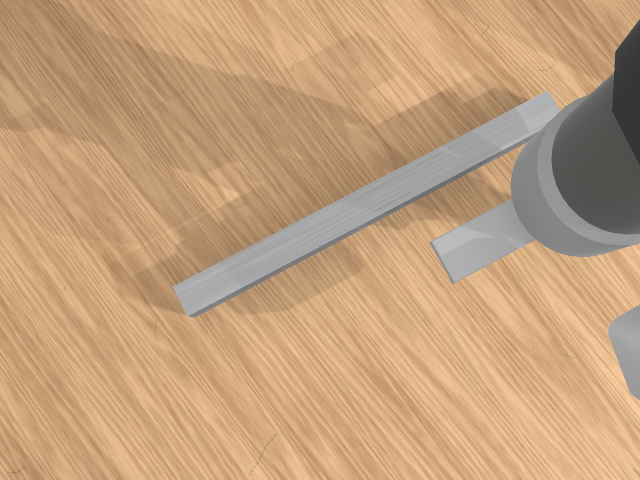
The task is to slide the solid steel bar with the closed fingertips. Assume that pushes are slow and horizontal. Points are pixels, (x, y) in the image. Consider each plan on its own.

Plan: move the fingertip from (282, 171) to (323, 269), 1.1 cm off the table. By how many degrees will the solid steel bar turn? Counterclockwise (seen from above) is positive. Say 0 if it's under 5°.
18

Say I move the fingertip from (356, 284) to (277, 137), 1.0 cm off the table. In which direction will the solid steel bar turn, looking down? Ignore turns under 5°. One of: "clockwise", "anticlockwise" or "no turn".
clockwise

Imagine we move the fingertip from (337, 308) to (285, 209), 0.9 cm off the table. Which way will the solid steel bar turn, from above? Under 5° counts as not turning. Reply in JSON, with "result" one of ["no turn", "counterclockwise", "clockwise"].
{"result": "clockwise"}

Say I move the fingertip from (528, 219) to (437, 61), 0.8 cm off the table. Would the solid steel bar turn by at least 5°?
Yes.

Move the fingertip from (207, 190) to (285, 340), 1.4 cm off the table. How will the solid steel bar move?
It slides, and turns counterclockwise by about 25° (seen from above).

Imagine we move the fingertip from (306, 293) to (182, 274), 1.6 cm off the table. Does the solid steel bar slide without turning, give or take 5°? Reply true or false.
false

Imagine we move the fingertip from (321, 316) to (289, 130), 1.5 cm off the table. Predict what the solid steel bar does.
It slides, and turns clockwise by about 35° (seen from above).

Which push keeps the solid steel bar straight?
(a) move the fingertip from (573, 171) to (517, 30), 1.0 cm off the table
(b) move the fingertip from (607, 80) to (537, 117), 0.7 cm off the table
(b)

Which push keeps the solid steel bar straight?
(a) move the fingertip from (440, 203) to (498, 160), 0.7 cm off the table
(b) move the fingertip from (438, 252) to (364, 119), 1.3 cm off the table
(a)
